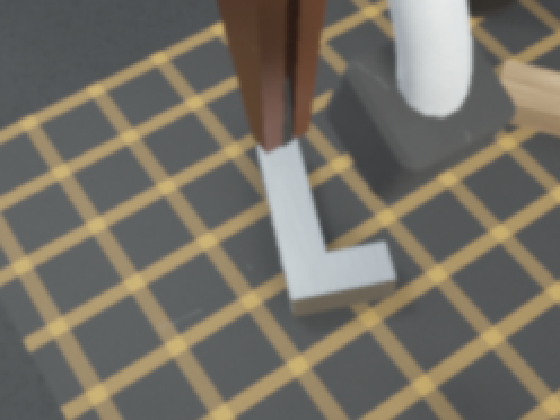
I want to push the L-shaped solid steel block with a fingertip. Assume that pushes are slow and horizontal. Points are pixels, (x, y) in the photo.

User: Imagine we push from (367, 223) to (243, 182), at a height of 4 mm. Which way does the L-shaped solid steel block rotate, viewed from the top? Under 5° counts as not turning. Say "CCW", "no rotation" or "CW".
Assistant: CCW

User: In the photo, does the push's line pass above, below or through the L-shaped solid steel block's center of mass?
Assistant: Above it

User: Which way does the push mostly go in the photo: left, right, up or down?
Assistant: left
